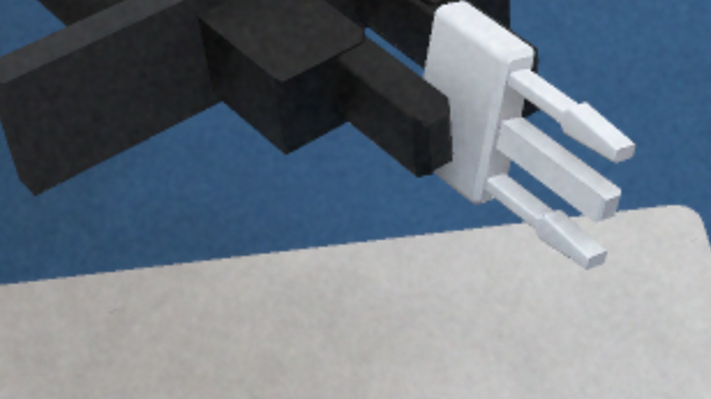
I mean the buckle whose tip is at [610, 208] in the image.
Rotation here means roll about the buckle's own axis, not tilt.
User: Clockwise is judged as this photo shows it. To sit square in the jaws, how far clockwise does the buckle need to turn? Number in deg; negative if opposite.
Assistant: -16
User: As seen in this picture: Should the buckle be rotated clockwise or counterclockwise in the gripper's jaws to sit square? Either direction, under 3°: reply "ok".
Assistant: counterclockwise
